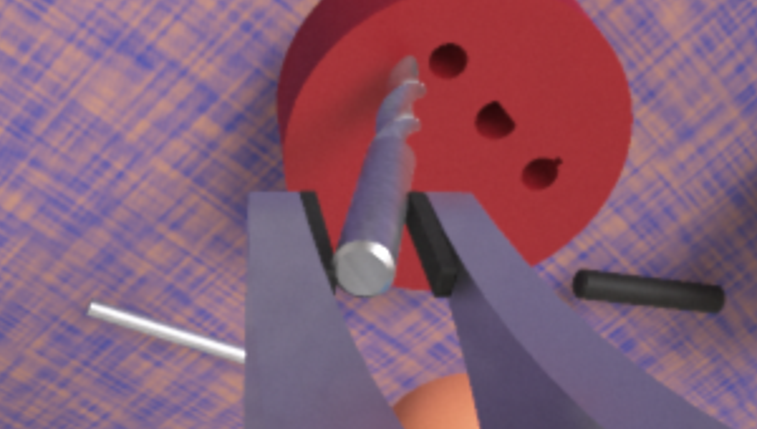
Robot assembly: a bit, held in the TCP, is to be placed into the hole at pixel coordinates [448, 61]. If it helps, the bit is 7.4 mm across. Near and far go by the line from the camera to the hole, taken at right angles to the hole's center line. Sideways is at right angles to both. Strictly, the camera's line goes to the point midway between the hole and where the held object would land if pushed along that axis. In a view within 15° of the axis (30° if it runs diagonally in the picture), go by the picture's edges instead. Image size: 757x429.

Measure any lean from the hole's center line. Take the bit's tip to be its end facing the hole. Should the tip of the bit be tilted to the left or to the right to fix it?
The tip should be tilted to the left.
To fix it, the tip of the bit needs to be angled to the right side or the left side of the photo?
It needs to be angled to the left side.
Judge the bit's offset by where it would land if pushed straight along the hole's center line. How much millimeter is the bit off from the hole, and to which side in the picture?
7.7 mm to the left
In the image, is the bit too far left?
Yes
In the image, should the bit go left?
No
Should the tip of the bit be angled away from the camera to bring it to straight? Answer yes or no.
no
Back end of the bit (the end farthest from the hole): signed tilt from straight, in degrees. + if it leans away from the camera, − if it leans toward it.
-17.1°
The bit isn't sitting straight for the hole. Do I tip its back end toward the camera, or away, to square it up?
Away
